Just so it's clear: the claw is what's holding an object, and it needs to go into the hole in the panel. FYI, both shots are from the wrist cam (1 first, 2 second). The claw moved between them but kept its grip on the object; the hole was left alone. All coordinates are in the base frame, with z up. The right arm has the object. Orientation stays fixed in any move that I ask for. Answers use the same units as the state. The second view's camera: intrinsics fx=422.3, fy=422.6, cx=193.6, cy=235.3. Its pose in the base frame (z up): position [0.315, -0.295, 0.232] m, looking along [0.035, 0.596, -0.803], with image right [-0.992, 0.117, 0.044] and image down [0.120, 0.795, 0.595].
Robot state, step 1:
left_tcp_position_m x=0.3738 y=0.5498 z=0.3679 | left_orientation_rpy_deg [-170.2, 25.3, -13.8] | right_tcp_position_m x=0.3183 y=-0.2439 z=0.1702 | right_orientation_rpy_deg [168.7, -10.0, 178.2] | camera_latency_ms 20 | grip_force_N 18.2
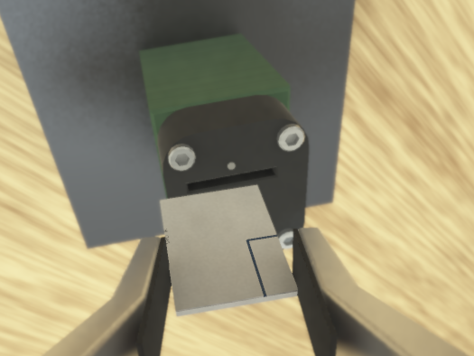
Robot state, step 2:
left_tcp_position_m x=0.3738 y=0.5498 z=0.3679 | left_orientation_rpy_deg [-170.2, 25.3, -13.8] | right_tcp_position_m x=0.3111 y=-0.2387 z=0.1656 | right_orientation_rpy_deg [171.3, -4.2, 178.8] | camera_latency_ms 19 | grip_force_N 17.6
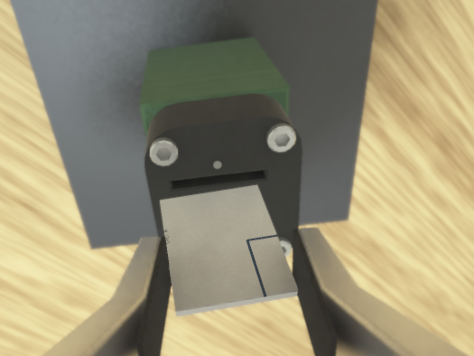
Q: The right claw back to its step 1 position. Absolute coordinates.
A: x=0.3183 y=-0.2439 z=0.1702
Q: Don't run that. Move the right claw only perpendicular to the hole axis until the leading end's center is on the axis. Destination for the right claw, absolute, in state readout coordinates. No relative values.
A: x=0.3081 y=-0.2387 z=0.1656
